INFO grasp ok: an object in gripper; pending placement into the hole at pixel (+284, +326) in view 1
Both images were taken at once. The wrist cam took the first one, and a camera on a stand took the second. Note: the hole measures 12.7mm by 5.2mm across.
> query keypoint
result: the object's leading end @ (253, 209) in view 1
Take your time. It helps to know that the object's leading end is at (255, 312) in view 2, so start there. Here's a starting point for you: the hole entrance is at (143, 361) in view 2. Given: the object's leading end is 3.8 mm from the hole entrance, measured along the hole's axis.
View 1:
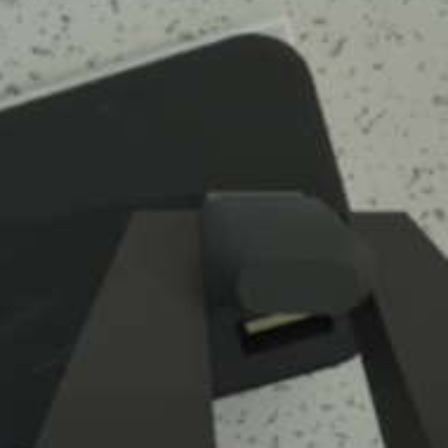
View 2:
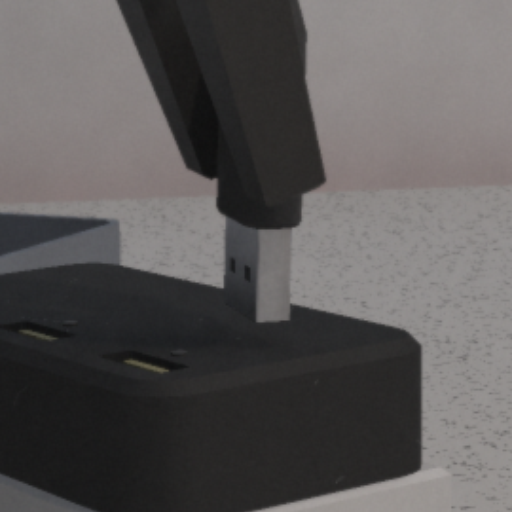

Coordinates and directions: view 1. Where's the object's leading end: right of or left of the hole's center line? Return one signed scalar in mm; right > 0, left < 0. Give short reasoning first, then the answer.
Tip at (253, 209), hole at (284, 326)
Gap along the axis ≈ 3.8 mm
Pushed straight in, it lands at (251, 204)
Its miss has a component of 35.3 px left
Scale that way ≈ 7.66 px/mm
Offset = 35.3 / 7.66 = 4.6 mm
Answer: -4.6
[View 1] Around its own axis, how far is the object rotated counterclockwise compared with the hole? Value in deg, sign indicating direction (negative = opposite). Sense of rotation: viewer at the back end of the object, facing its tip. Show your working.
Across its tip, its midline runs from (205, 209) to (301, 209)
Matched to the hole, that would run from (207, 224) to (299, 195)
So it's rolled about 17° clockwise
Answer: -17
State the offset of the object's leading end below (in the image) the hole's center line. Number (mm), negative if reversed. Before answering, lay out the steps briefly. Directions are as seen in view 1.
Tip at (253, 209), hole at (284, 326)
Gap along the axis ≈ 3.8 mm
Pushed straight in, it lands at (251, 204)
Its miss has a component of 121.7 px up in the image
Scale that way ≈ 7.42 px/mm
Offset = 121.7 / 7.42 = 16.4 mm
Answer: -16.4
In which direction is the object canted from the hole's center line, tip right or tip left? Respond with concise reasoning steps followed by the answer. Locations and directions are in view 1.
Tip at (253, 209)
30 mm back along its center line: (282, 259)
If it were straight, that would be at (270, 267)
The difference has a component of 12.2 px right
At about 10.36 px/mm, that's 12.2 / 10.36 = 1.2 mm
Its back end leans asin(1.2 / 30) = 2° that way, so its tip points left
Answer: Left
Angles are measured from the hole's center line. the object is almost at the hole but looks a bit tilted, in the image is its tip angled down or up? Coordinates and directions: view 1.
its tip is angled down.
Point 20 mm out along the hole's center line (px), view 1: (299, 379)
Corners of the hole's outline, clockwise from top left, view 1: (232, 321), (325, 294), (336, 331), (243, 357)
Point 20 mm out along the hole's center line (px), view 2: (138, 198)
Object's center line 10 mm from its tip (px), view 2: (257, 234)
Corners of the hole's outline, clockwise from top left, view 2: (96, 356), (130, 350), (191, 367), (155, 373)
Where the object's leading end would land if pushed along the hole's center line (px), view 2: (256, 342)
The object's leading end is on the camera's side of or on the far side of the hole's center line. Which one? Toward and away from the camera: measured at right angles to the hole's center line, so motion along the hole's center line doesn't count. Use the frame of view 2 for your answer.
Far side
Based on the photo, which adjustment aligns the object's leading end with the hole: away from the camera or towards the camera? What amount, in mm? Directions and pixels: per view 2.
9.6 mm towards
